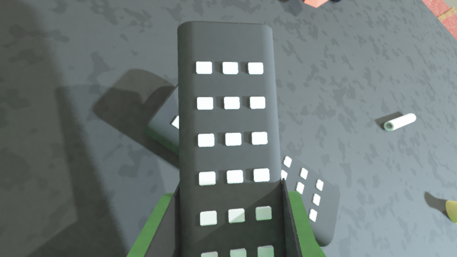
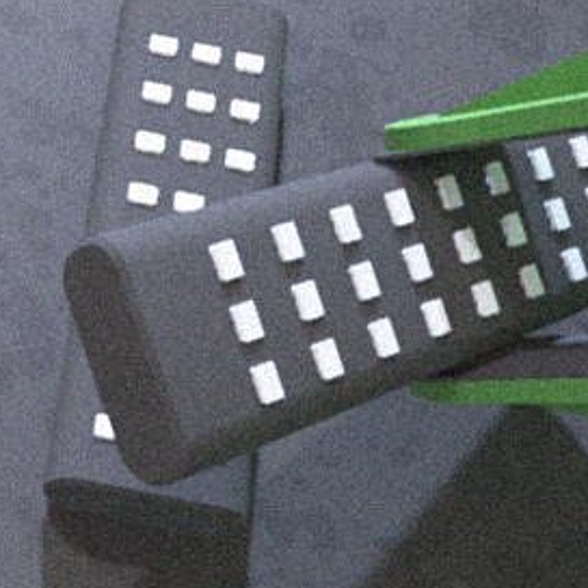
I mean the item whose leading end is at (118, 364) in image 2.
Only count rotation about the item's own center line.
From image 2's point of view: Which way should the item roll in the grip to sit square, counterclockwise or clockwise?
clockwise

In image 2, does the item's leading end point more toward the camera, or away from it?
toward

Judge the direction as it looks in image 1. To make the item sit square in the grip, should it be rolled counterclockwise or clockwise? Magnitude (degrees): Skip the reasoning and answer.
counterclockwise, 15.1°
